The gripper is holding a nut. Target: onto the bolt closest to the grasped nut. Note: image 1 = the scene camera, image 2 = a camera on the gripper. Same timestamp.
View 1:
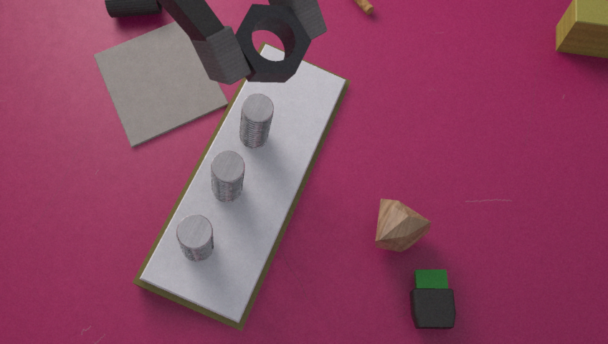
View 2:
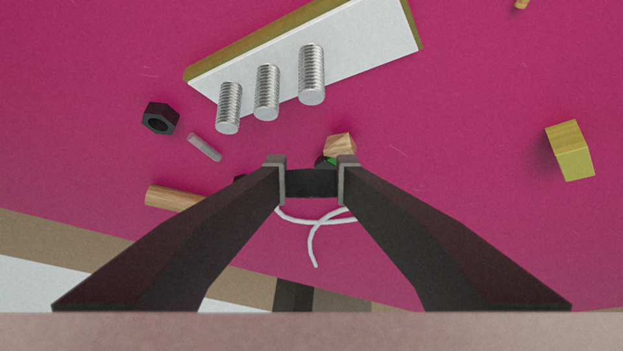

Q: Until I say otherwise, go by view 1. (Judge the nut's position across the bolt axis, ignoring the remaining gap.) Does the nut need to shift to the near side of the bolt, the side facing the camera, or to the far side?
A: near

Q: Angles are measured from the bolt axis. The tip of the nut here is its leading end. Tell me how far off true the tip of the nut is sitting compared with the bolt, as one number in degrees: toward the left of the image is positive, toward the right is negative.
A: 12°

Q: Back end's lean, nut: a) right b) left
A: a

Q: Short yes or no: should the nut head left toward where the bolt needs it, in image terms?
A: No

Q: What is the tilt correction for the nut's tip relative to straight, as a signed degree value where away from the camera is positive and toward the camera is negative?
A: -13°

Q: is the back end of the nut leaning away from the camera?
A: no
